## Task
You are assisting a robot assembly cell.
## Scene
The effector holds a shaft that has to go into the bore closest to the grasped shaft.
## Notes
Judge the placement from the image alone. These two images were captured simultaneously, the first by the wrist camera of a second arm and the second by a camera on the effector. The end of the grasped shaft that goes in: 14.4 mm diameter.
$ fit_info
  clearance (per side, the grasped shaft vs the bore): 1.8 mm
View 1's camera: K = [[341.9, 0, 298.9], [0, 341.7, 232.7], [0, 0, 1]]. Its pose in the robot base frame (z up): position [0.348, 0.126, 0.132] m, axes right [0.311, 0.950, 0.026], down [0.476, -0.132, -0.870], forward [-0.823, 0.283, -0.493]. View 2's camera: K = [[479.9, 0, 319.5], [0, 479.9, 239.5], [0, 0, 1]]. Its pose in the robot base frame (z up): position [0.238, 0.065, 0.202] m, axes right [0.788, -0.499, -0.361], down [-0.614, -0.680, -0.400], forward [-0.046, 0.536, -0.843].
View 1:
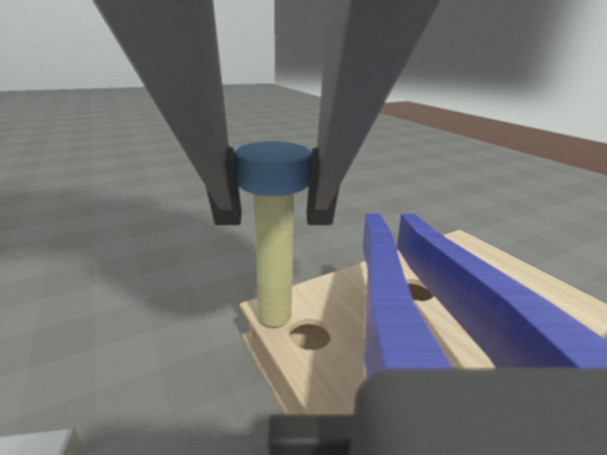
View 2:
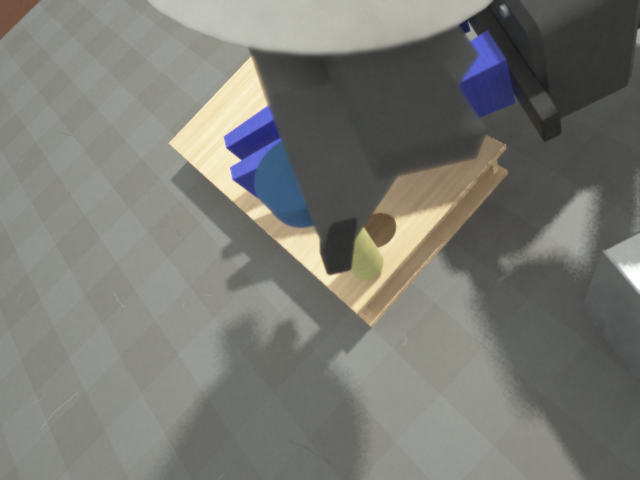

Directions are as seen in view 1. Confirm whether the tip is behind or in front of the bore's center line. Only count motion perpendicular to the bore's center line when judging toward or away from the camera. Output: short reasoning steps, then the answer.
View 1: tip at x=275, y=314, bore at x=310, y=333
View 2: tip at x=366, y=263, bore at x=375, y=228
Let g be the gap along the axis, d the offset away from view 1's camera, and s the offset to the right in view 1
s ≈ -15.2 mm
In view 1 it looks 7.0 mm out along the axis: 0.7 g + 0.72 d + 0.05 s = 7.0
In view 2 it looks -10.5 mm across the axis (right is positive): -0.98 d + 0.19 s = -10.5
Solving: g = 3.1 mm, d = 7.8 mm
Final answer: Behind
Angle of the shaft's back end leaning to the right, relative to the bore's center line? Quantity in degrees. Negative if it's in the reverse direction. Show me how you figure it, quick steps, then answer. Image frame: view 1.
Tip at x=275, y=314
50 mm back along its center line: x=274, y=211
If it were straight, that would be at x=274, y=211
The difference has a component of 0.0 px to the left
At about 2.74 px/mm, that's 0.0 / 2.74 = 0.0 mm
Its back end leans asin(0.0 / 50) = 0° that way
Final answer: 0
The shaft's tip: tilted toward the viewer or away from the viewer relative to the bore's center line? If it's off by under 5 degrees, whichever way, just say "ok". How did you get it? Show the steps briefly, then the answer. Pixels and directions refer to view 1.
If it were straight, the shaft would be seen about 47° from end-on
It's seen about 47° from end-on
Its back end leans 47 - 47 = 0°
Final answer: ok
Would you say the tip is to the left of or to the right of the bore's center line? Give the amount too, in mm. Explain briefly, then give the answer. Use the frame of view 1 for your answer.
Tip at x=275, y=314, bore at x=310, y=333
Gap along the axis ≈ 3.3 mm
Pushed straight in, it lands at x=275, y=319
Its miss has a component of 35.1 px to the left
Scale that way ≈ 2.31 px/mm
Offset = 35.1 / 2.31 = 15.2 mm
Final answer: 15.2 mm left
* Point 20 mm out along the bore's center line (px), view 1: x=312, y=296
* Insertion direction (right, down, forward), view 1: [-0.03, 0.87, 0.49]
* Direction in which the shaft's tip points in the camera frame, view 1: [-0.03, 0.87, 0.49]
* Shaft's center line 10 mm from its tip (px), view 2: x=359, y=254
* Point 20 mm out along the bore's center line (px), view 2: x=361, y=207
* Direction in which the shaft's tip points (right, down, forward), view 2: [0.36, 0.40, 0.84]
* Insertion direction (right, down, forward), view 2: [0.36, 0.40, 0.84]
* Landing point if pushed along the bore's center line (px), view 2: x=368, y=266
